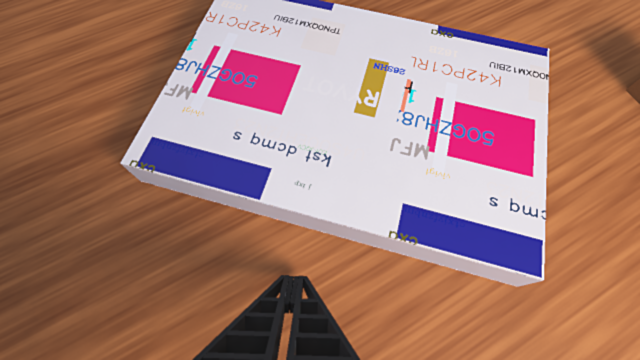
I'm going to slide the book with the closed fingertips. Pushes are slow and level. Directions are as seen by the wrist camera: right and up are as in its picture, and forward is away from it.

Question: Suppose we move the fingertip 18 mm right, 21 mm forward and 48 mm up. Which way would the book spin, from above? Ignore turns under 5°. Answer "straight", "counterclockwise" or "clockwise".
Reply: straight

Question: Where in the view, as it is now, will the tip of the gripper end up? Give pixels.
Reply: (334, 170)

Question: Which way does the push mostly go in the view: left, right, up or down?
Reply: up
